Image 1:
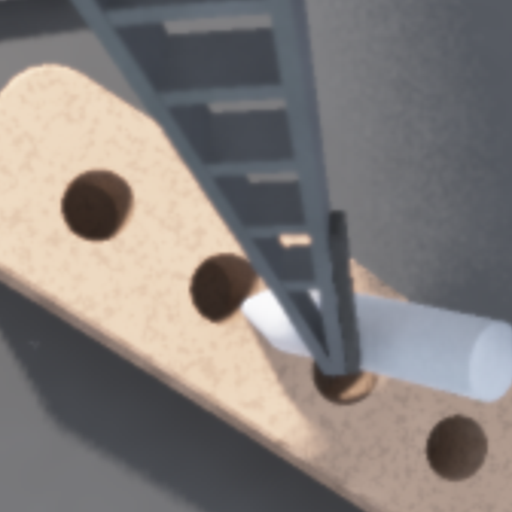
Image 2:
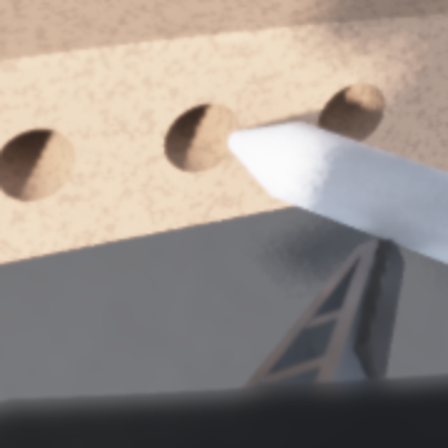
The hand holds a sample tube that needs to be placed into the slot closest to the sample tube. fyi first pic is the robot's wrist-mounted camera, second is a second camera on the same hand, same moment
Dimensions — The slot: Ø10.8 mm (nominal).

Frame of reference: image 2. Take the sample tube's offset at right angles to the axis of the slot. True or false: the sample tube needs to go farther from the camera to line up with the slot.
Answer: False
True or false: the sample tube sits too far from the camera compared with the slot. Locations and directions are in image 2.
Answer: True
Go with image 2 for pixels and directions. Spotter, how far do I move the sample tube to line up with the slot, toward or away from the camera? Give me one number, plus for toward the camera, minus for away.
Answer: +2.8 mm
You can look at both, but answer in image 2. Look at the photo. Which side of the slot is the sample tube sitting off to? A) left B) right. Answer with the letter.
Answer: B
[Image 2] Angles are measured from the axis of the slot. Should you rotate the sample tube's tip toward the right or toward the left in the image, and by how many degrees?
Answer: Toward the right, 28°
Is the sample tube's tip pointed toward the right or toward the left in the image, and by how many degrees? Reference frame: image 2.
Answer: Toward the left, 28°
